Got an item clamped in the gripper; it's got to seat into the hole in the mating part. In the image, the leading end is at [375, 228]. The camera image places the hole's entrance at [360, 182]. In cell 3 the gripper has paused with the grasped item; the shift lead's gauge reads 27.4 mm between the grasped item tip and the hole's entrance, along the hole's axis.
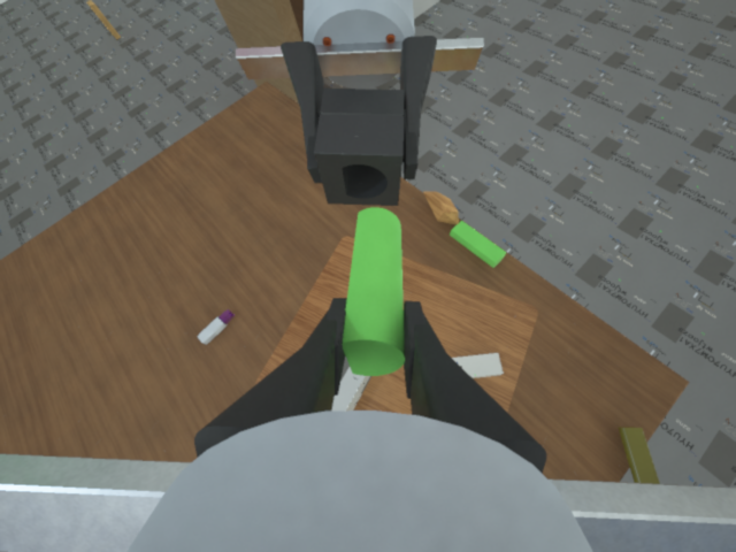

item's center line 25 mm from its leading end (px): [373, 265]
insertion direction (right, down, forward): [0.04, -0.92, 0.39]
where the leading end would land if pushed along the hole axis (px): [378, 182]

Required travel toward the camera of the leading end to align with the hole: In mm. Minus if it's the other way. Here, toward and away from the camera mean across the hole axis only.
-1

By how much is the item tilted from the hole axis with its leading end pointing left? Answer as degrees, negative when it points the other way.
-1

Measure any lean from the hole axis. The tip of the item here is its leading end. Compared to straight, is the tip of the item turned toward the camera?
No

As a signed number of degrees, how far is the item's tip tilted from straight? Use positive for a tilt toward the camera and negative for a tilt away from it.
-21°

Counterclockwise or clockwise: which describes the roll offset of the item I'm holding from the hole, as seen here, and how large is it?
Counterclockwise, 7°.

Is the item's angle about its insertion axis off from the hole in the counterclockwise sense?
Yes.
